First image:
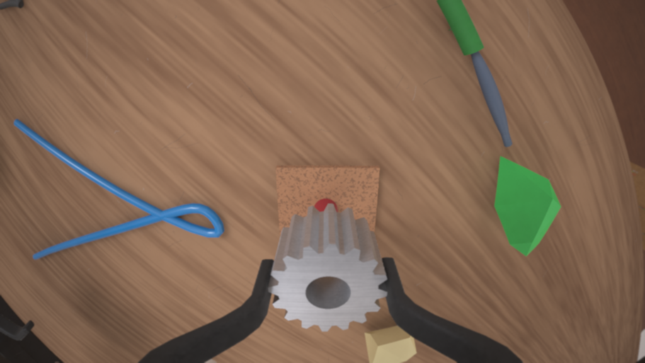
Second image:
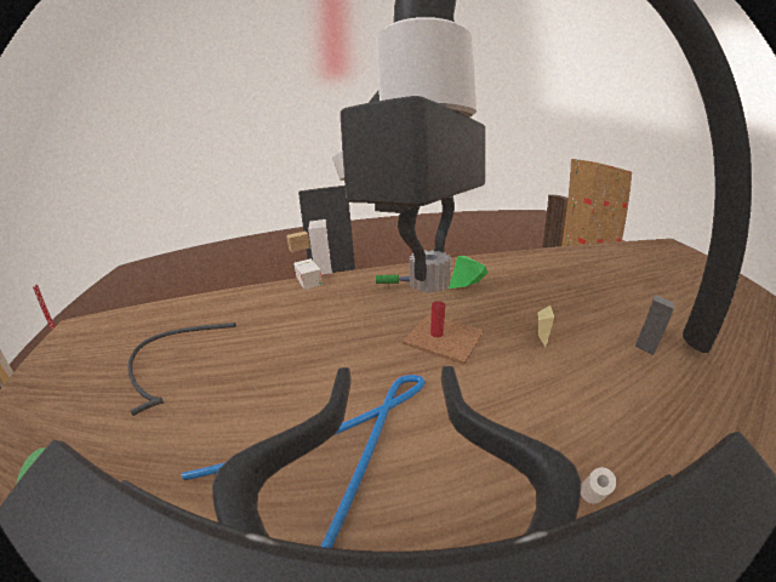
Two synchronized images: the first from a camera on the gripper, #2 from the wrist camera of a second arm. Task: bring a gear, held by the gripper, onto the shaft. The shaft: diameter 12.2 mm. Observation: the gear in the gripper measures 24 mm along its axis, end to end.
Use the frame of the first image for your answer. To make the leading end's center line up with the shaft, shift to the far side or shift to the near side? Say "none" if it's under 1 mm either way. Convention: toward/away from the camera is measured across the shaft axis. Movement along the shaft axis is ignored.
far side
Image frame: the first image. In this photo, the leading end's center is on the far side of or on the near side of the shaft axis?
near side
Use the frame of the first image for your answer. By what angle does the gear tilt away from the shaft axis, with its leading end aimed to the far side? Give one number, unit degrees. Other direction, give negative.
0
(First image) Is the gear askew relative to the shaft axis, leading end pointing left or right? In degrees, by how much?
0°
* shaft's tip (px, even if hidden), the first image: (325, 241)
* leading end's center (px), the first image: (327, 247)
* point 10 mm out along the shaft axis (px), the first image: (326, 255)
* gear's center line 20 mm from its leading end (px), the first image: (328, 284)
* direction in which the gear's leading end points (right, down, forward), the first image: [0.02, -0.35, 0.94]
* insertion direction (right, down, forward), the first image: [0.02, -0.35, 0.94]
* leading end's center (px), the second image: (429, 283)
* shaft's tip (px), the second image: (438, 304)
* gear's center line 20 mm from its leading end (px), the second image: (430, 261)
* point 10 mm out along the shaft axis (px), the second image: (438, 294)
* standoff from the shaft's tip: 17.5 mm
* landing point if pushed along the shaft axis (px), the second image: (429, 302)
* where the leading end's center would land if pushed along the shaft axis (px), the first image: (327, 223)
